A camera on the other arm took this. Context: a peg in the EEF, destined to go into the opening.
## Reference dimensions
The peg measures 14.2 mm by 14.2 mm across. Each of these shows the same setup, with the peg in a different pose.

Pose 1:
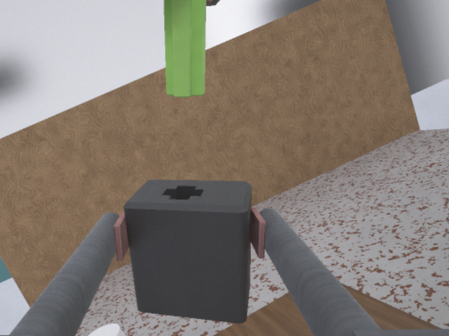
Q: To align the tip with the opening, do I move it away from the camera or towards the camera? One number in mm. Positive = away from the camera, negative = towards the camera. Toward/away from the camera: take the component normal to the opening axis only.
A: -13
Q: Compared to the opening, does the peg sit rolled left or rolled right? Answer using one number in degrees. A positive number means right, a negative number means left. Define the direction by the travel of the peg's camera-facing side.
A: 0
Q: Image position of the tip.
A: (185, 94)
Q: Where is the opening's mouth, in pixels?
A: (182, 192)

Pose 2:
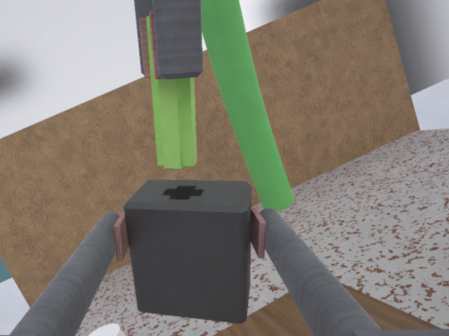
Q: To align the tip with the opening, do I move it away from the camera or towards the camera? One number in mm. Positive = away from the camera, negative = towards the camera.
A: 1
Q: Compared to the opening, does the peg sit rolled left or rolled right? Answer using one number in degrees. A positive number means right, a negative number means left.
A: -1
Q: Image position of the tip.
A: (177, 164)
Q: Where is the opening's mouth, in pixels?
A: (182, 192)

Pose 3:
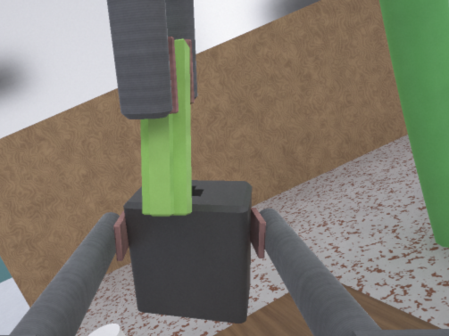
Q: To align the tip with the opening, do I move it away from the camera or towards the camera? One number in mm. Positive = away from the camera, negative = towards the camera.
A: 33
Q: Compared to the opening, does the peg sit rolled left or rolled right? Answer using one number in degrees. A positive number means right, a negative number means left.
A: -1
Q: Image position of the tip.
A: (167, 214)
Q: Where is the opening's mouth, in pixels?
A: (182, 192)

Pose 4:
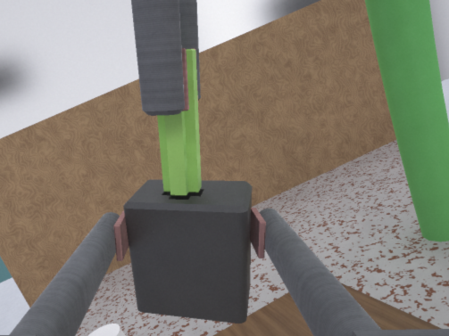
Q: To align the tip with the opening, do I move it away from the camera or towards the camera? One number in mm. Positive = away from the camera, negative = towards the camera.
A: 0
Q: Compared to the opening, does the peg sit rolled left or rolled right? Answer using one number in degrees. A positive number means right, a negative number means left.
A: 0
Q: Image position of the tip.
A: (182, 189)
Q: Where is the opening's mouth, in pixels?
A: (182, 192)

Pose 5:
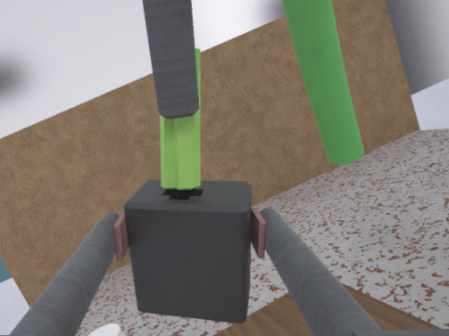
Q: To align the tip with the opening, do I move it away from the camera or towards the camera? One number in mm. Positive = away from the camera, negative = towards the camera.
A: 3
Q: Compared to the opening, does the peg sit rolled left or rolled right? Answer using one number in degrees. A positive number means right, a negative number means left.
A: 31
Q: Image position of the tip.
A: (180, 187)
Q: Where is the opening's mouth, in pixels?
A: (182, 192)

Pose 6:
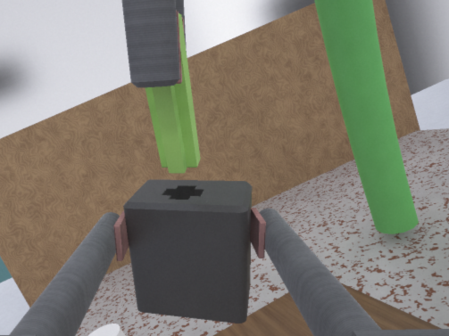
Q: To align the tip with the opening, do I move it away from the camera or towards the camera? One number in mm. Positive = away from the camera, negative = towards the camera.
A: 0
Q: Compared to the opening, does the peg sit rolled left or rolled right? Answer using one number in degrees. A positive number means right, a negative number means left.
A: -2
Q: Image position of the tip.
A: (181, 164)
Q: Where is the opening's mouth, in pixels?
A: (182, 192)

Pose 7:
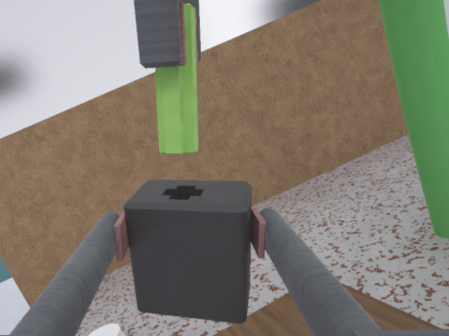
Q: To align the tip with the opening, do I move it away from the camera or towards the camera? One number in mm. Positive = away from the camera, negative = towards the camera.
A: -2
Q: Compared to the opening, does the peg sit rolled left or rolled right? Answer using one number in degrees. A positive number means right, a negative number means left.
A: -2
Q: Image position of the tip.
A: (178, 152)
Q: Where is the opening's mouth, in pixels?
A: (182, 192)

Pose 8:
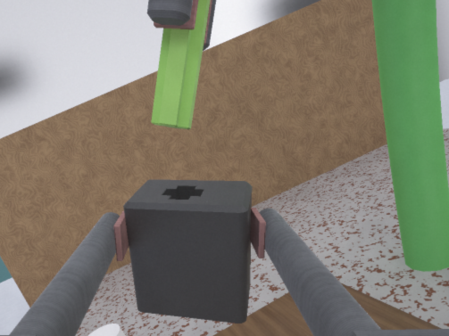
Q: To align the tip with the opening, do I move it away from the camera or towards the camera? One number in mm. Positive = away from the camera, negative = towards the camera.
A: -1
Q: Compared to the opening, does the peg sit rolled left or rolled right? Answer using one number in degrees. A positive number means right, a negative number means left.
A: 3
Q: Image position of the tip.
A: (171, 126)
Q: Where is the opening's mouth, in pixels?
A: (182, 192)
